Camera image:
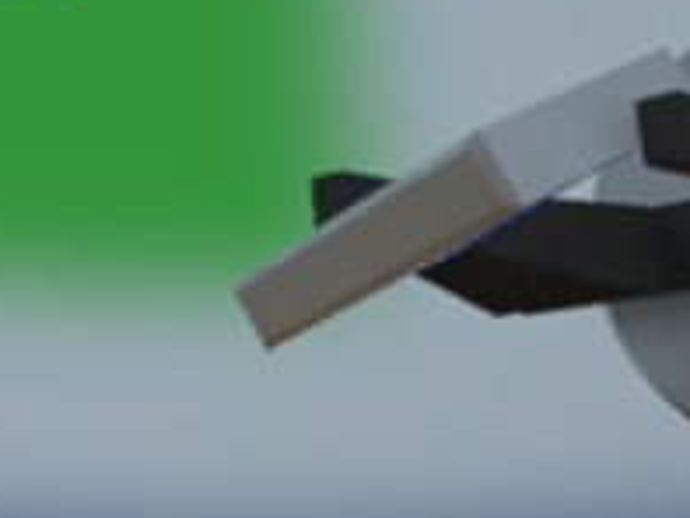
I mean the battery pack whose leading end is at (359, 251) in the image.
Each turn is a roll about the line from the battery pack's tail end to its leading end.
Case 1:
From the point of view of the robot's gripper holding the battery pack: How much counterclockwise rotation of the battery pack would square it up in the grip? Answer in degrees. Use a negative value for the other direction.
16
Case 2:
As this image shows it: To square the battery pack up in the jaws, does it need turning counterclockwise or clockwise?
Clockwise
